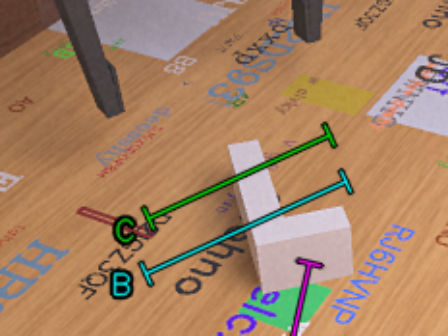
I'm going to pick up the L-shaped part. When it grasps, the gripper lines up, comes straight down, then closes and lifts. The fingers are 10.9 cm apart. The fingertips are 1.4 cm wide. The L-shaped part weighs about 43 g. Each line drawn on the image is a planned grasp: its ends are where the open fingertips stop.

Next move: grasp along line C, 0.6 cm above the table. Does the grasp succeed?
No.
